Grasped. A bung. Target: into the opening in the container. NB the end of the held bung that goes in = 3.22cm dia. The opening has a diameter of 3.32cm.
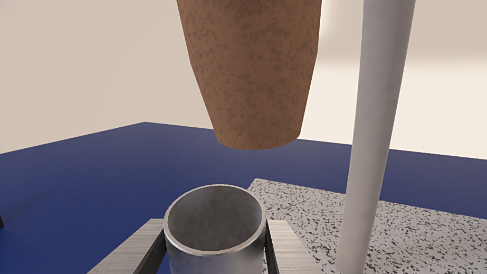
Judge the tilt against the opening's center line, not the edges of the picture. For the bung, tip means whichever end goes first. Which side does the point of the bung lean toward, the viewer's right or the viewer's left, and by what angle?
The viewer's right, 6°
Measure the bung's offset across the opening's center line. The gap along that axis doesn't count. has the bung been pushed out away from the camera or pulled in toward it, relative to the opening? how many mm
pulled in toward the camera, 1 mm
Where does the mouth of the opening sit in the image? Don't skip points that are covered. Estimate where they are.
x=216, y=211
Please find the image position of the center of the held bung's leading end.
x=257, y=132
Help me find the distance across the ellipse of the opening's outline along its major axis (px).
95 px
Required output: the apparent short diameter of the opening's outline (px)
65 px
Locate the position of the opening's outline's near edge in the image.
x=211, y=251
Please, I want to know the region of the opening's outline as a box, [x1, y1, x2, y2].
[167, 185, 262, 250]
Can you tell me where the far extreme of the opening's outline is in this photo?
x=219, y=185
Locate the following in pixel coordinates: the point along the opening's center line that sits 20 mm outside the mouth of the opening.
x=214, y=162
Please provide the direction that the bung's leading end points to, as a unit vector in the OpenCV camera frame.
[0.09, 0.91, 0.40]
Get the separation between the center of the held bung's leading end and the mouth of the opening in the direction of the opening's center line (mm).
31 mm
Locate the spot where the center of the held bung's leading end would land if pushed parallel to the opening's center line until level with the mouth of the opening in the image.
x=254, y=213
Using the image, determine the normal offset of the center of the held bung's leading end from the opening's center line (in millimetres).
14 mm
